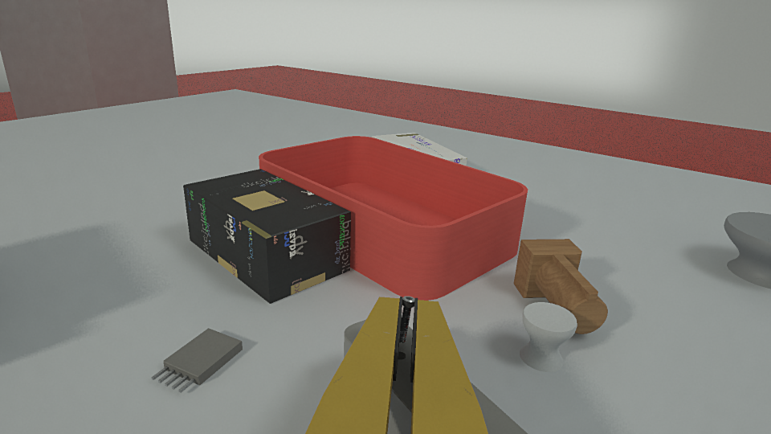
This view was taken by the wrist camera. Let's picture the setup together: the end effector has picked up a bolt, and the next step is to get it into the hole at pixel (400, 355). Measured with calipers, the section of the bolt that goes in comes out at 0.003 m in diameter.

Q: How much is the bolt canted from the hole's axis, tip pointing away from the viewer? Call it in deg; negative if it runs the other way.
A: -10
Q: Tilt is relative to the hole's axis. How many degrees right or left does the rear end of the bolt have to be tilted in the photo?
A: 6° left.
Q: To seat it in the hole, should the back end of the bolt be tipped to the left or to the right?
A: left
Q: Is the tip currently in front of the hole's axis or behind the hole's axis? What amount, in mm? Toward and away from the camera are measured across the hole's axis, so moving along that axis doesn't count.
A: Behind, 6.0 mm
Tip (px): (401, 341)
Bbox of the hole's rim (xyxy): [394, 351, 406, 359]
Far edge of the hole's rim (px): (400, 351)
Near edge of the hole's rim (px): (399, 359)
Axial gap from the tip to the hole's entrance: 1.5 mm
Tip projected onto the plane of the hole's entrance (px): (401, 344)
